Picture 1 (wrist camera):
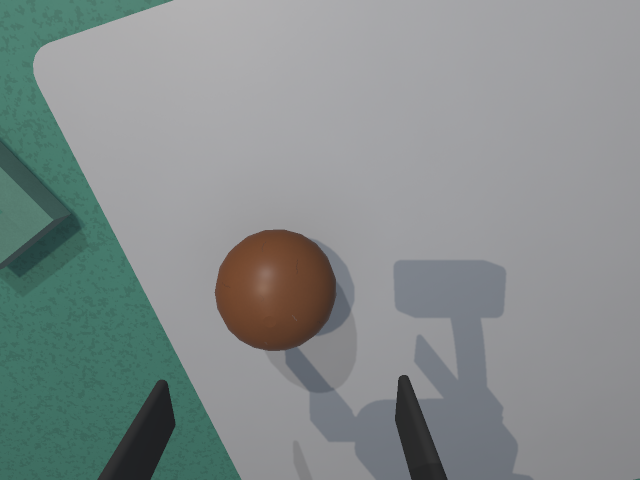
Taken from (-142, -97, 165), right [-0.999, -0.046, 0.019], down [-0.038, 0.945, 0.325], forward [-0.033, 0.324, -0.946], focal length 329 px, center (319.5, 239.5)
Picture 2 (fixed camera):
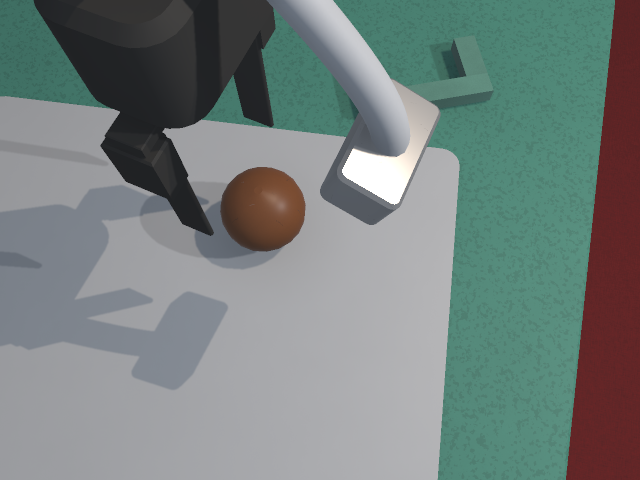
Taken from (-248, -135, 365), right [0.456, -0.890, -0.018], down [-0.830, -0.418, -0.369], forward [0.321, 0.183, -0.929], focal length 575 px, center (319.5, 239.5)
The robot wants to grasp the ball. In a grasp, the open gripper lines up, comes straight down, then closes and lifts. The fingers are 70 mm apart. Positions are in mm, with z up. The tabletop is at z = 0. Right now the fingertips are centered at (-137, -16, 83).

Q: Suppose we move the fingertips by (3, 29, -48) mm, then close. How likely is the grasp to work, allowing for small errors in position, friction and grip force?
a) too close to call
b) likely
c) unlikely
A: c

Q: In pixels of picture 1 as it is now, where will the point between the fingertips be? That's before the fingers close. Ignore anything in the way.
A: (286, 368)

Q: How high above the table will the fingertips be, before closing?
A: 35 mm

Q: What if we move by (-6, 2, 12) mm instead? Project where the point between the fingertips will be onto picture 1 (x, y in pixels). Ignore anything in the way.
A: (302, 440)

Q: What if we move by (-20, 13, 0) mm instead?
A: (346, 433)

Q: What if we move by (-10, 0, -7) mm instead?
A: (315, 383)

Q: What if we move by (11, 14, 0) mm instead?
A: (250, 433)

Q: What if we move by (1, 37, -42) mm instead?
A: (288, 392)

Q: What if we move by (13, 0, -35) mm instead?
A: (260, 333)
